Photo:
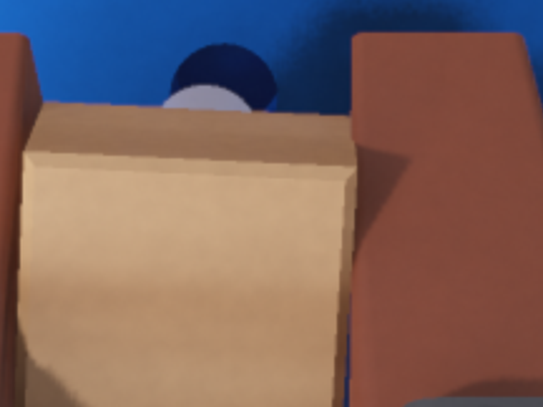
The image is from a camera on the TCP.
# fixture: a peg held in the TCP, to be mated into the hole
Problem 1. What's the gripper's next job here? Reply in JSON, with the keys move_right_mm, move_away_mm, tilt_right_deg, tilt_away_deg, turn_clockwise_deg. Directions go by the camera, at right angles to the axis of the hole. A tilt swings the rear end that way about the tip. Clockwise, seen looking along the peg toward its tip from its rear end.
{"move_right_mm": 0.5, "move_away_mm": -0.6, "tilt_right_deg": -2, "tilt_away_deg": 2, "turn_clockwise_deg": 0}
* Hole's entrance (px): [223, 95]
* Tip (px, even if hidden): [205, 135]
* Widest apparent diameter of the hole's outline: 108 px
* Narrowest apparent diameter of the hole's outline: 104 px
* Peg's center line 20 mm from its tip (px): [192, 243]
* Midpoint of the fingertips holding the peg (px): [204, 155]
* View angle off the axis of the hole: 15 degrees
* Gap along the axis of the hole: 6.7 mm
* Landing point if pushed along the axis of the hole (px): [213, 103]
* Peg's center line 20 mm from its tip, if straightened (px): [176, 251]
